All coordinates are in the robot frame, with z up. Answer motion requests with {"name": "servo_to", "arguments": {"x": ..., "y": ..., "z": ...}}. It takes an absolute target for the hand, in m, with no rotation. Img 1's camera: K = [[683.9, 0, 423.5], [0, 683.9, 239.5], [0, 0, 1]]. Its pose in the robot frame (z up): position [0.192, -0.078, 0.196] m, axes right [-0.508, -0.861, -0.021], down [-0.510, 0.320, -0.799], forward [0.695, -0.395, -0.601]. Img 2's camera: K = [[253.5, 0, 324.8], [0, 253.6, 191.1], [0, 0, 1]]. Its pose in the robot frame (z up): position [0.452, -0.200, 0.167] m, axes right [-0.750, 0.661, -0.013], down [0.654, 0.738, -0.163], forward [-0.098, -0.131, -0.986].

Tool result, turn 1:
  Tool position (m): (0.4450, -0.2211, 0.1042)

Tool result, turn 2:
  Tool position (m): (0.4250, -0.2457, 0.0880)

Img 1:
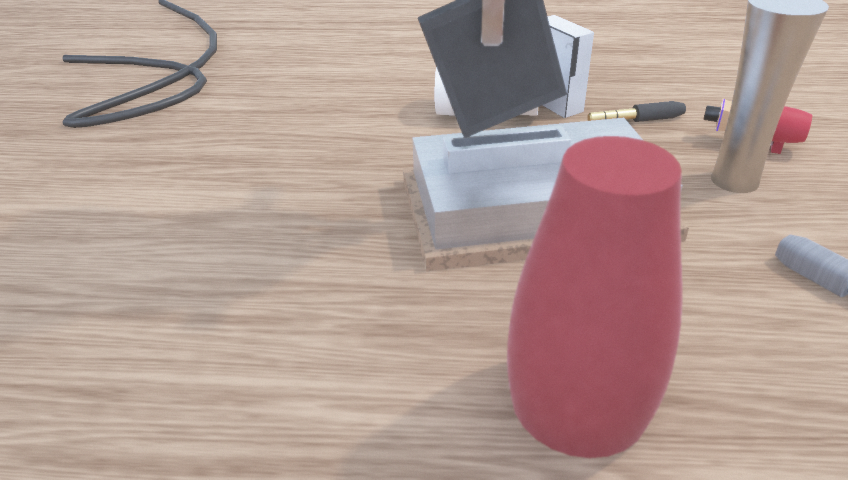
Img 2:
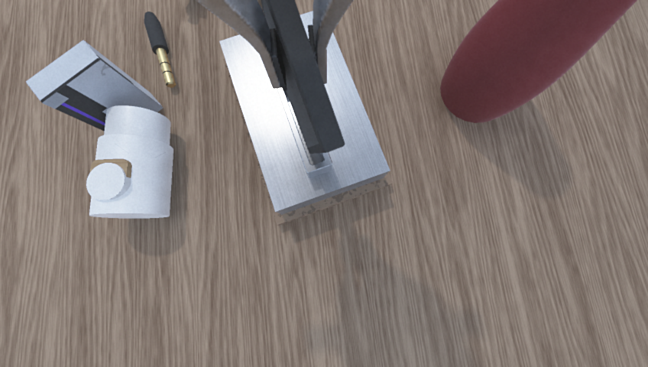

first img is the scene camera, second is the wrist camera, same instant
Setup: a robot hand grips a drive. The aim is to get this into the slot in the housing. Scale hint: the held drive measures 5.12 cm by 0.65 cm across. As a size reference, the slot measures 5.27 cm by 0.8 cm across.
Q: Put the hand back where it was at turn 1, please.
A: {"name": "servo_to", "arguments": {"x": 0.4450, "y": -0.2211, "z": 0.1042}}

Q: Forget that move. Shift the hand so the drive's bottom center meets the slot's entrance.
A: {"name": "servo_to", "arguments": {"x": 0.4258, "y": -0.2431, "z": 0.0759}}

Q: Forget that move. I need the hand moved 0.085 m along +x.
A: {"name": "servo_to", "arguments": {"x": 0.5100, "y": -0.2457, "z": 0.0880}}
